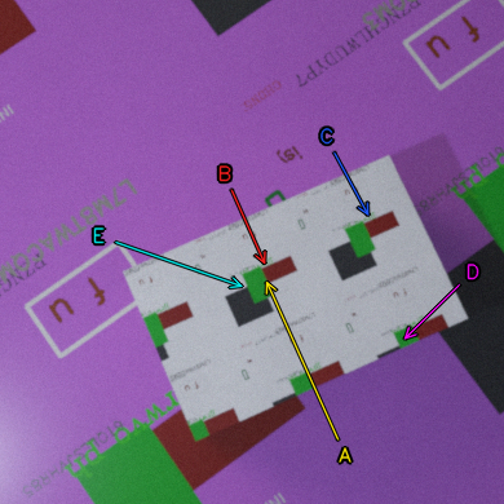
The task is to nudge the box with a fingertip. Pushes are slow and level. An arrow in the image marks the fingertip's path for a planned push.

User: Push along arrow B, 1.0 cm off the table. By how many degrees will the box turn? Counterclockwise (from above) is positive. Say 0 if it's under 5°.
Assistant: 0
